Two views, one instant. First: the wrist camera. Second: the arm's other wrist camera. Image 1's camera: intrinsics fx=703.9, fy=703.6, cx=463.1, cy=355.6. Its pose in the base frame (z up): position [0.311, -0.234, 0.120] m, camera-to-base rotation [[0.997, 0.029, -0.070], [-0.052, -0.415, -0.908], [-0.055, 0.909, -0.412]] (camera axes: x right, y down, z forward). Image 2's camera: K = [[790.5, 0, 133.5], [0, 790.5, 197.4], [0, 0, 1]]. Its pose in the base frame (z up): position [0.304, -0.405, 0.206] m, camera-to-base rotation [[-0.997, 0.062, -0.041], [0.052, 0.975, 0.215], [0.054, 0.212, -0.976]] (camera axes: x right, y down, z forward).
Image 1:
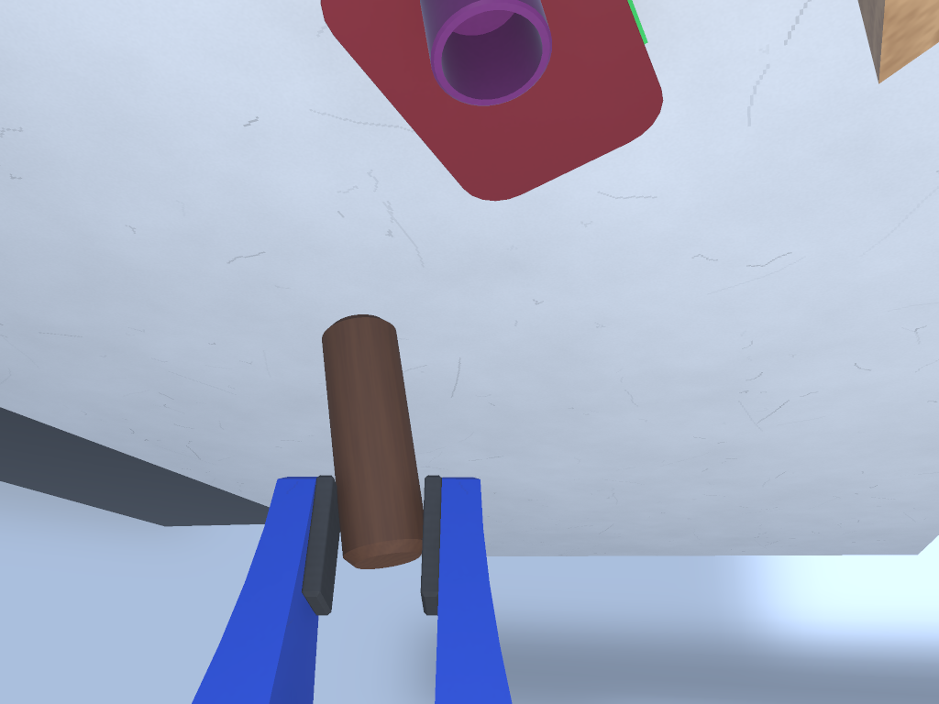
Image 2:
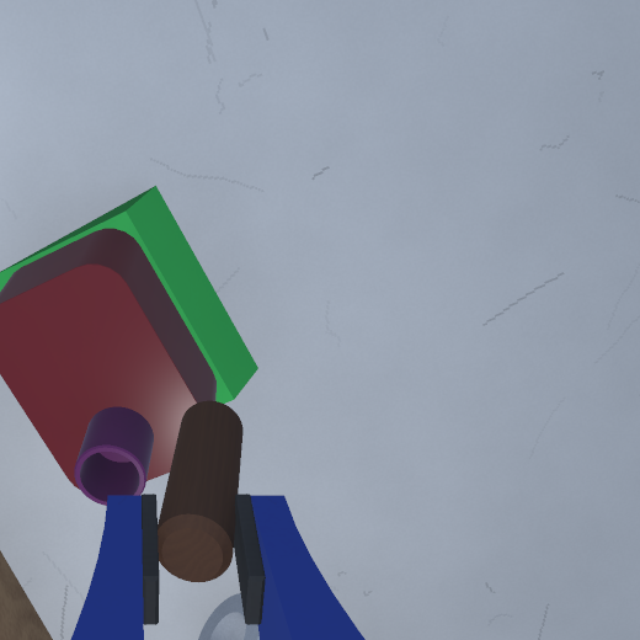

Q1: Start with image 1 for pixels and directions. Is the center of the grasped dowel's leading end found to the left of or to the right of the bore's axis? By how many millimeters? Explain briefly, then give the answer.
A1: Leading end at (358, 329), bore at (492, 57)
Gap along the axis ≈ 21.3 mm
Pushed straight in, it lands at (351, 225)
Its miss has a component of 160.9 px to the left
Scale that way ≈ 6.53 px/mm
Offset = 160.9 / 6.53 = 24.6 mm
Final answer: Left, 24.6 mm
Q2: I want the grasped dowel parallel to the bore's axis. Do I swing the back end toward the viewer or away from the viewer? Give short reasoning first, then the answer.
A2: Leading end at (358, 329)
30 mm back along its center line: (382, 518)
If it were straight, that would be at (371, 515)
The difference has a component of 5.0 px away from the viewer
At about 2.5 px/mm, that's 5.0 / 2.5 = 2.0 mm
Its back end leans asin(2.0 / 30) = 4° that way, so its leading end points toward the viewer
Final answer: Toward
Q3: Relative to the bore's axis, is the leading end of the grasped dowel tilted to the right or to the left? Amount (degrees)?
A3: Left, 2°
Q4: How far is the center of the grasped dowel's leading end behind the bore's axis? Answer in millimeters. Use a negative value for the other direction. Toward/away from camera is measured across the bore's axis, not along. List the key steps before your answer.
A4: Image 1: leading end at (358, 329), bore at (492, 57)
Image 2: leading end at (212, 425), bore at (109, 477)
Let g be the gap along the axis, d the offset away from image 1's camera, and s the offset to the right in image 1
s ≈ -24.7 mm
In image 1 it looks 32.1 mm out along the axis: 0.61 g + 0.78 d + 0.15 s = 32.1
In image 2 it looks -13.7 mm out along the axis: 0.63 g - 0.75 d + 0.2 s = -13.7
Solving: g = 21.1 mm, d = 29.4 mm
Final answer: 29.4
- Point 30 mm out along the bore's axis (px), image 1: (532, 225)
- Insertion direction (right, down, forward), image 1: [-0.14, -0.85, 0.50]
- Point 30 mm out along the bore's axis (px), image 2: (83, 577)
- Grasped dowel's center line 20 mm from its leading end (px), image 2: (202, 489)
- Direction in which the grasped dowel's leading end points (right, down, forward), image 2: [0.18, -0.25, 0.95]
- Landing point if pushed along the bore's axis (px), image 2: (216, 366)
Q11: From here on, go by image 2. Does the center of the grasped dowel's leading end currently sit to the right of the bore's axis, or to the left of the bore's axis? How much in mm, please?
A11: Right, 18.8 mm
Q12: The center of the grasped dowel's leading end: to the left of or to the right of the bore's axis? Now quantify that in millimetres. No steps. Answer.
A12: Right, 18.8 mm
